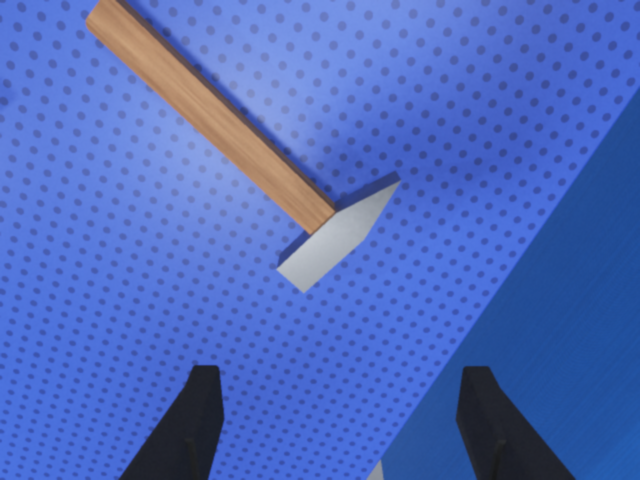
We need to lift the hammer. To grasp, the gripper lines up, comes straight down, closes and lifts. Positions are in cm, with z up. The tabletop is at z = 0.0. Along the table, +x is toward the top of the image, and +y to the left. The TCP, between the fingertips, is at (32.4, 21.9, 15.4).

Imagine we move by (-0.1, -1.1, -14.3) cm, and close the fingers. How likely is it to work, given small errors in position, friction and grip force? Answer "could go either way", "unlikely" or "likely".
could go either way

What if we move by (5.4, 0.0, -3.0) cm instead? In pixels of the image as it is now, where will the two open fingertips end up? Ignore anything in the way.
(228, 186) and (452, 186)

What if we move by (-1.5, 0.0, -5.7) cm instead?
(253, 327) and (417, 328)

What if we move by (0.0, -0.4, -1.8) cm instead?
(245, 355) and (455, 355)

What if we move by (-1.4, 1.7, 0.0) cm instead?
(172, 429) and (398, 431)

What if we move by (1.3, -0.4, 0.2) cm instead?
(233, 359) and (481, 360)

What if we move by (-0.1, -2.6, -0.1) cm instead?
(312, 395) and (546, 396)
